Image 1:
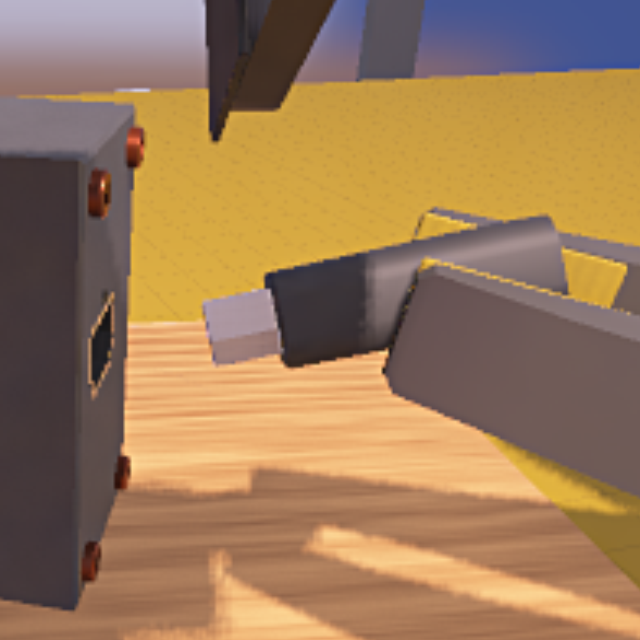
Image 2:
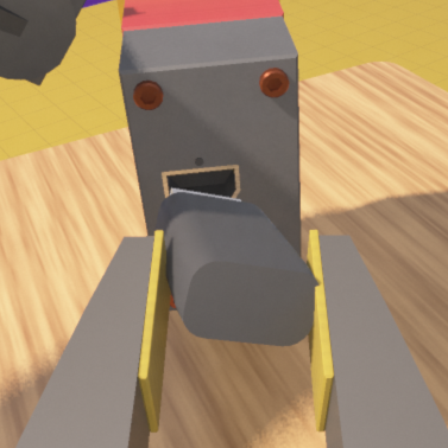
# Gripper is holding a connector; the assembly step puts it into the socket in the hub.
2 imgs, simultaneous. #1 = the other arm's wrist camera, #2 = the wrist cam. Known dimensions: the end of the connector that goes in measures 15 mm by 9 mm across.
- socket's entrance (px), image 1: [102, 346]
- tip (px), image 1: [208, 333]
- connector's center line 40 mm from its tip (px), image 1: [501, 272]
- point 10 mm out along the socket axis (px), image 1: [169, 353]
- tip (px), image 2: [201, 213]
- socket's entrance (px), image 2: [202, 189]
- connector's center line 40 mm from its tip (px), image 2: [246, 292]
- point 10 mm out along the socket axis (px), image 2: [204, 213]
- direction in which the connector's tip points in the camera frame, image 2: [-0.23, -0.32, 0.92]
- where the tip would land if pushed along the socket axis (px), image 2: [198, 175]
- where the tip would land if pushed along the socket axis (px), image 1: [102, 322]
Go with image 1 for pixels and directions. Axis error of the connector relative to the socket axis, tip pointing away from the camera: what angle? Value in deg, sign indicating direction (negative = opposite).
-2
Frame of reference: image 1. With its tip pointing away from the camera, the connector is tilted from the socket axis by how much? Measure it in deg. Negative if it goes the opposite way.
-2
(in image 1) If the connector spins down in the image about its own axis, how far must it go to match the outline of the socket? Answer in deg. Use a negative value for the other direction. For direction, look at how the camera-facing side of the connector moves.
+20
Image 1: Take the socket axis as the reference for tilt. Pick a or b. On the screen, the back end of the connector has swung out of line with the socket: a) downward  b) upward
b
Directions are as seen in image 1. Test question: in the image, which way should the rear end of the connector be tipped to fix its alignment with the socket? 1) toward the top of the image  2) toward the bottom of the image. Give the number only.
2
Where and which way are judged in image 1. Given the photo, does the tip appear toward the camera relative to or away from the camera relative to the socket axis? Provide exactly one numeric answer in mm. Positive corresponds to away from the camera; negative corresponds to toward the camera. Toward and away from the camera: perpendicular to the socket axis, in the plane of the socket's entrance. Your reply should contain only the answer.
-2
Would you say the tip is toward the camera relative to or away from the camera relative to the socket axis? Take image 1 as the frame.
toward
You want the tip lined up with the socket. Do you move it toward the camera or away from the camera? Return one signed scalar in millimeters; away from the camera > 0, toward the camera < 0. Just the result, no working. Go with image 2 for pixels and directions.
+4
